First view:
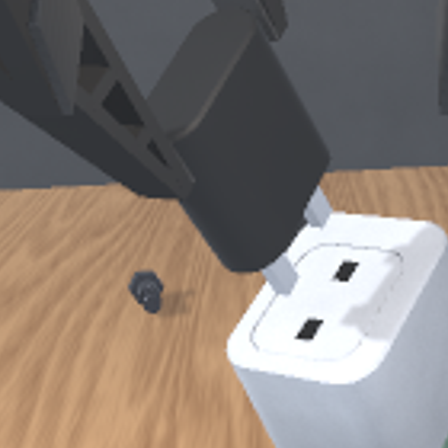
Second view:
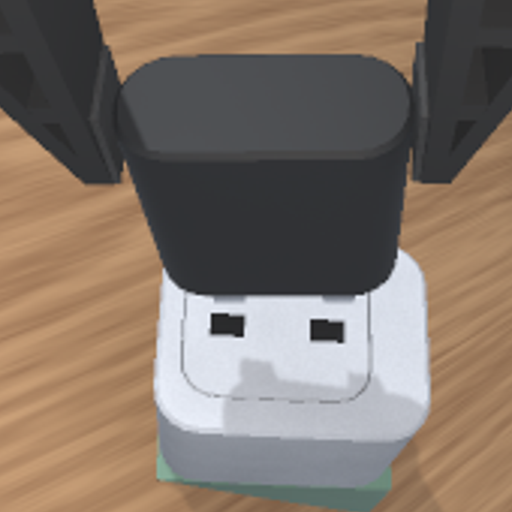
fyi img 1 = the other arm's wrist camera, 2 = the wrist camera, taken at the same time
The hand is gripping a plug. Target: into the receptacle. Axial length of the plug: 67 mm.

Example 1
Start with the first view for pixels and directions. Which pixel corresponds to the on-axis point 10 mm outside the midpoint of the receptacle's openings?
(316, 273)

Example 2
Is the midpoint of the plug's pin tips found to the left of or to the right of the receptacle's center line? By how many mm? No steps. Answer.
0 mm

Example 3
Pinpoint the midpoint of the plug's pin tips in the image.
(305, 252)

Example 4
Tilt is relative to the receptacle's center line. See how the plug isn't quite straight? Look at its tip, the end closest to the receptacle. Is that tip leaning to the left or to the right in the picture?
Right

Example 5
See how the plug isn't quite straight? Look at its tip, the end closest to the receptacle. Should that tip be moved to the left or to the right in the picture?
Left

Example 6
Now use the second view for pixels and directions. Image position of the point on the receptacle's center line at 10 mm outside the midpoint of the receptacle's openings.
(281, 310)

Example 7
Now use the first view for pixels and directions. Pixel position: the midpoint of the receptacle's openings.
(327, 299)

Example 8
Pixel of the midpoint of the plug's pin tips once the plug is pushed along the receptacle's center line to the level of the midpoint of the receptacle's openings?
(326, 300)

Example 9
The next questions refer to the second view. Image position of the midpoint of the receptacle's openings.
(277, 328)

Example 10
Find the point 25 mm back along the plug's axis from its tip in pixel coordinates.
(277, 237)

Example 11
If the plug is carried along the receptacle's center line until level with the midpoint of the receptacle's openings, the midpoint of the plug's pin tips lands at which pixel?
(276, 327)

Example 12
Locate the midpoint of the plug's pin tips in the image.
(284, 294)

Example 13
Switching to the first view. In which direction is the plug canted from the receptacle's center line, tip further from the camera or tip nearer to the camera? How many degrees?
6° further

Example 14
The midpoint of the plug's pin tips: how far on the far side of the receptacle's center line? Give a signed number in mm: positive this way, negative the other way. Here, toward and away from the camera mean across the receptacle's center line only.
0

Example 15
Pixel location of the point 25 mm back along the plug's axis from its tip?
(267, 190)

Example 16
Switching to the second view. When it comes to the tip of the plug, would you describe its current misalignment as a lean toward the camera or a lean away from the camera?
Away
